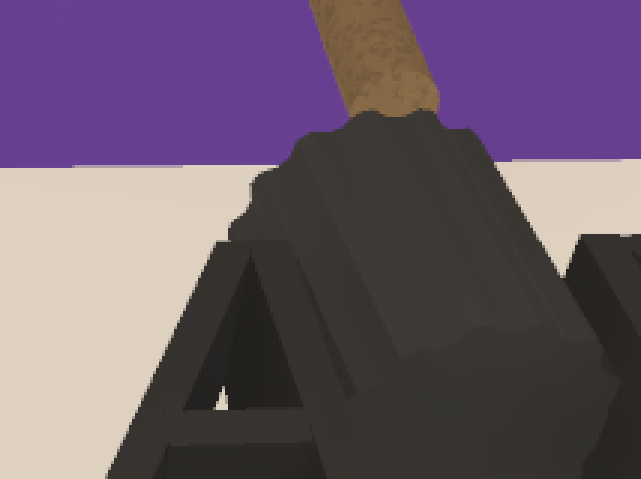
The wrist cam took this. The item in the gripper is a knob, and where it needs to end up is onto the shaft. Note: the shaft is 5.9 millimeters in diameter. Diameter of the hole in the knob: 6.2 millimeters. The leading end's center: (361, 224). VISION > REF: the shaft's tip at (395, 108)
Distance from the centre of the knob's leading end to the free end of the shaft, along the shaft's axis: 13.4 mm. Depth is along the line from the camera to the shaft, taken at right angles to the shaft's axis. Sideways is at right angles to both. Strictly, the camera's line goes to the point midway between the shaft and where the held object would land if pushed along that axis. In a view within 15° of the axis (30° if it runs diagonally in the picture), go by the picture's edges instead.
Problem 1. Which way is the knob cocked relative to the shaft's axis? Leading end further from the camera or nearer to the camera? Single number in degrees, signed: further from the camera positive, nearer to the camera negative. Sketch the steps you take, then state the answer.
Leading end at (361, 224)
10 mm back along its center line: (415, 332)
If it were straight, that would be at (399, 333)
The difference has a component of 5.2 px further from the camera
At about 12.24 px/mm, that's 5.2 / 12.24 = 0.4 mm
Its tail end leans asin(0.4 / 10) = 2° that way, so its leading end points nearer to the camera
Answer: -2

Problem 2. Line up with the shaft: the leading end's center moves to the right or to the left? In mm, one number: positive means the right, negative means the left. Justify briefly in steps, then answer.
Leading end at (361, 224), shaft at (395, 108)
Gap along the axis ≈ 13.4 mm
Pushed straight on, it lands at (317, 96)
Its miss has a component of 68.7 px to the left
Scale that way ≈ 15.59 px/mm
Offset = 68.7 / 15.59 = 4.4 mm
Answer: 4.4

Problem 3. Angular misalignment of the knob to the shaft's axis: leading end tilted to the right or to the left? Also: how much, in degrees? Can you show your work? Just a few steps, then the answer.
Leading end at (361, 224)
10 mm back along its center line: (415, 332)
If it were straight, that would be at (399, 333)
The difference has a component of 15.1 px to the right
At about 17.79 px/mm, that's 15.1 / 17.79 = 0.8 mm
Its tail end leans asin(0.8 / 10) = 5° that way, so its leading end points to the left
Answer: 5 degrees left

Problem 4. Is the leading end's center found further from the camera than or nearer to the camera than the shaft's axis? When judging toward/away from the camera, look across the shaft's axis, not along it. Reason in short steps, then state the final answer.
Leading end at (361, 224), shaft at (395, 108)
Gap along the axis ≈ 13.4 mm
Pushed straight on, it lands at (317, 96)
Its miss has a component of 39.6 px nearer to the camera
Scale that way ≈ 11.95 px/mm
Offset = 39.6 / 11.95 = 3.3 mm
Answer: nearer

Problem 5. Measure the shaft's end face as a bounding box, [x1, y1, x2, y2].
[351, 70, 439, 144]

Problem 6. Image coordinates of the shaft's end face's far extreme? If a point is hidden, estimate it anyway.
(406, 140)

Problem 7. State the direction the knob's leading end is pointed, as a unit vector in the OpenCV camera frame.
[-0.18, -0.73, 0.66]
